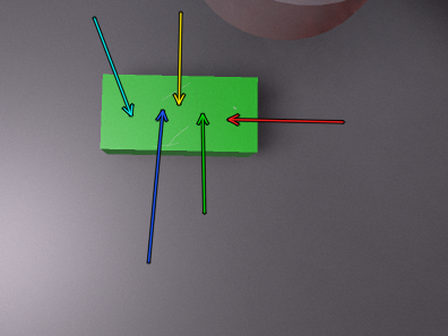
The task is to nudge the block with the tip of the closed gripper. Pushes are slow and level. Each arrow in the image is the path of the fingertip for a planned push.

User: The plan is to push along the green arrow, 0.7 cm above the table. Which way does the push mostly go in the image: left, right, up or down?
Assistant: up

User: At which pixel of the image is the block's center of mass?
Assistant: (179, 117)

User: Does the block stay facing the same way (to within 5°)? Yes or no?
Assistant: No
